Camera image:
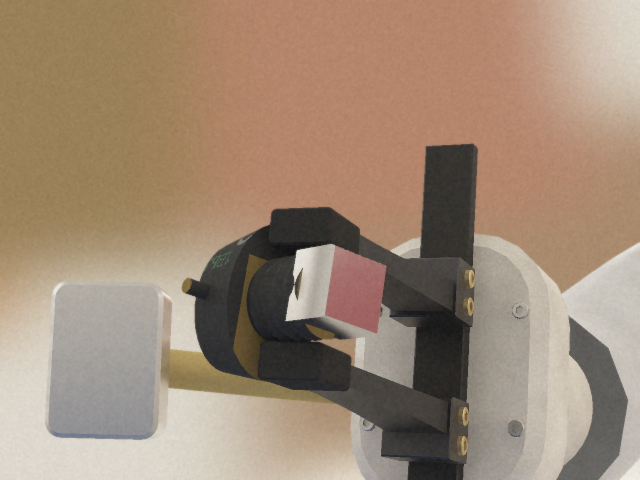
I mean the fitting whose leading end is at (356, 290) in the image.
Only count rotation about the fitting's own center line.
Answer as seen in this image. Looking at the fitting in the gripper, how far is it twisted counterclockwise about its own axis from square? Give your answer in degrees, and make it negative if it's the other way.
-6
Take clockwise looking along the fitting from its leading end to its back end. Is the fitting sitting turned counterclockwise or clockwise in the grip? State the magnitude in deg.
6° clockwise
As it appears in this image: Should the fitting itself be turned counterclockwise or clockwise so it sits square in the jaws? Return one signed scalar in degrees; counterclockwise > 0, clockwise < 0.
6
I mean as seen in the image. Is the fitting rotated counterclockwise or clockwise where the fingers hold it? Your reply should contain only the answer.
Clockwise
